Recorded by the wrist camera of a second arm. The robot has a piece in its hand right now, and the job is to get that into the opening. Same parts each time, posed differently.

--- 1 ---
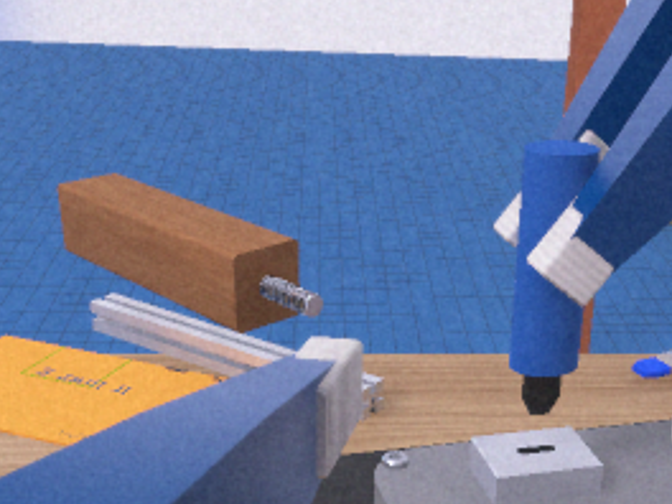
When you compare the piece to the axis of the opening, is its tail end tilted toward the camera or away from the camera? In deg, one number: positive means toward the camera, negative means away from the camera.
0

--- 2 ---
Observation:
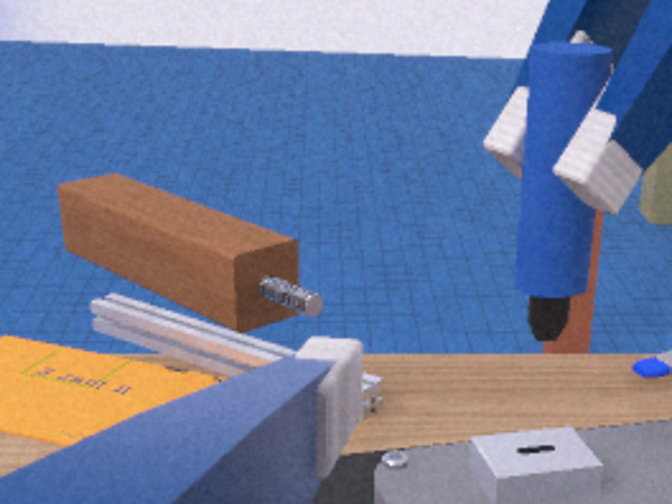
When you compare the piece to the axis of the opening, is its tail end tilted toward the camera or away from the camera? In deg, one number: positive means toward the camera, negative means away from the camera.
0

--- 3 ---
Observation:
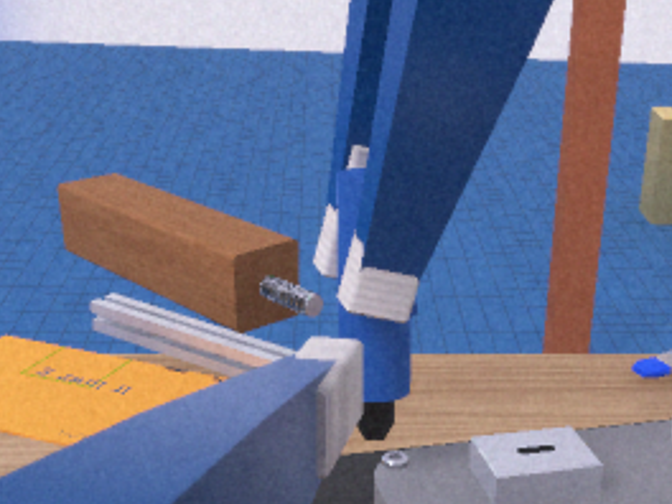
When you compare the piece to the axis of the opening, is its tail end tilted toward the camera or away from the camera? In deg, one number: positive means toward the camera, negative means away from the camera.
-1
